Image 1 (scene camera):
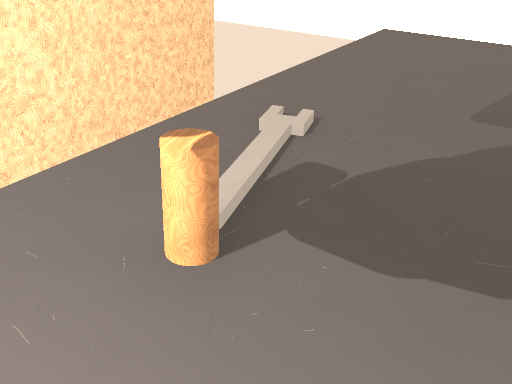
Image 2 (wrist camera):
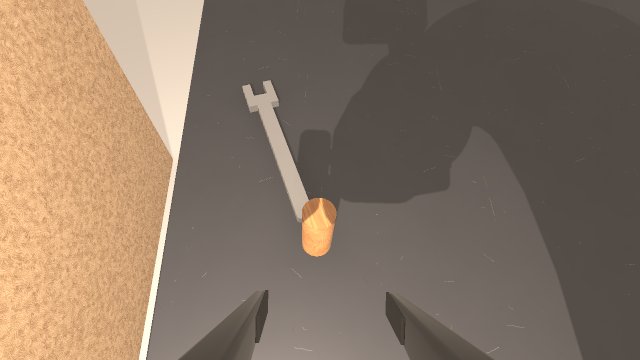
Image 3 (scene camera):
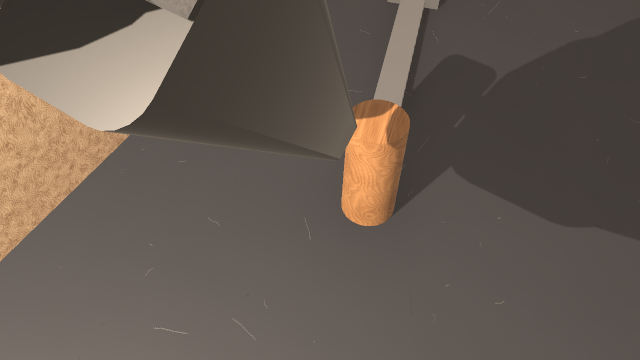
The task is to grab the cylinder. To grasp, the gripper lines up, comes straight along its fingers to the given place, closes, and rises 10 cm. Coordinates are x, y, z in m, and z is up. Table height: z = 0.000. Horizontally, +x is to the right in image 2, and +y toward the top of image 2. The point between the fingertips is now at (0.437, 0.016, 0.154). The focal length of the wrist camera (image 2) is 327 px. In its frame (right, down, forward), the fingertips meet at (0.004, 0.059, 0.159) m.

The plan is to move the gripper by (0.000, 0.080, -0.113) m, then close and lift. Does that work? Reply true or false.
false

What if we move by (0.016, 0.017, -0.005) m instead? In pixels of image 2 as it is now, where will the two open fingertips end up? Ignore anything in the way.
(302, 269) and (409, 271)

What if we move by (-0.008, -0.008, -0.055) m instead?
(261, 335) and (354, 336)

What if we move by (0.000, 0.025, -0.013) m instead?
(274, 260) and (375, 262)

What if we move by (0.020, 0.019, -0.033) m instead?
(308, 281) and (402, 283)

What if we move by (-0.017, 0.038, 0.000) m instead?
(243, 227) and (348, 229)

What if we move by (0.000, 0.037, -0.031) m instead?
(277, 250) and (368, 252)

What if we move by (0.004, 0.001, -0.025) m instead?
(280, 309) and (382, 311)
